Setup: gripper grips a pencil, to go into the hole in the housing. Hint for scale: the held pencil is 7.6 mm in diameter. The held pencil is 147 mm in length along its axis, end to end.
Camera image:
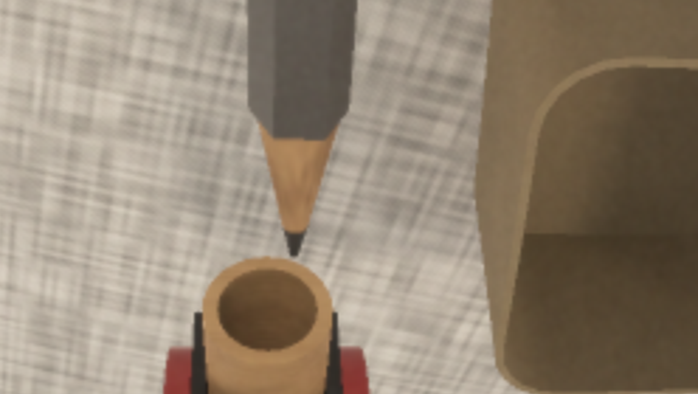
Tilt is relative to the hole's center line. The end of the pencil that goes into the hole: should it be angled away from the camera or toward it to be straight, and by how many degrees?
Away from the camera, 2°

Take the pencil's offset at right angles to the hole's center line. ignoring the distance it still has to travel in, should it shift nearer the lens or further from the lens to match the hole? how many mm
nearer the lens, 3.4 mm

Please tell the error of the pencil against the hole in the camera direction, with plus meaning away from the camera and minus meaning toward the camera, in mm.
+3.4 mm

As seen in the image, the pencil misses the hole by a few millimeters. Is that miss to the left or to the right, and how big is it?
To the right, 2.2 mm

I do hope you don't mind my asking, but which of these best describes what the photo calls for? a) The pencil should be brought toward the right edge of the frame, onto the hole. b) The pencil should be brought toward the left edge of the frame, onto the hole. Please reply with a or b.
b

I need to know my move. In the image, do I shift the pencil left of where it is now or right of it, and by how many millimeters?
Left of it, 2.2 mm
